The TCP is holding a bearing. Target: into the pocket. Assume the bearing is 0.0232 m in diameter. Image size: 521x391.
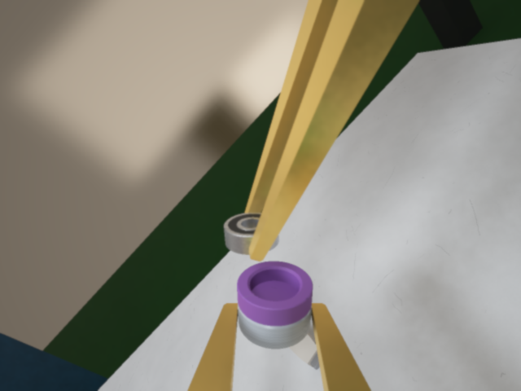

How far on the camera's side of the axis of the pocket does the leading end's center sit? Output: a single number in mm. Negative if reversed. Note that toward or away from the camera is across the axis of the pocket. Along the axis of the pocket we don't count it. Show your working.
Leading end at (252, 240), pocket at (274, 282)
Gap along the axis ≈ 24.3 mm
Pushed straight in, it lands at (253, 286)
Its miss has a component of 4.4 px closer to the camera
Scale that way ≈ 1.38 px/mm
Offset = 4.4 / 1.38 = 3.2 mm
So: 3.2
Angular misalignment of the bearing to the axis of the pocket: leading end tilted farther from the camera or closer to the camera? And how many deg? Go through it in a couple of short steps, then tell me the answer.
If it were straight, the bearing would be seen about 60° from end-on
It's seen about 61° from end-on
Its tail end leans 61 - 60 = 1° farther from the camera, so its leading end points closer to the camera
So: Closer, 1°
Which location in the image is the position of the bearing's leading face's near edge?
(251, 254)
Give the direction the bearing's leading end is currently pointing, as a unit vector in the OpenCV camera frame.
[0.04, 0.93, 0.35]
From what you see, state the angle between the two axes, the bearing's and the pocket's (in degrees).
3°
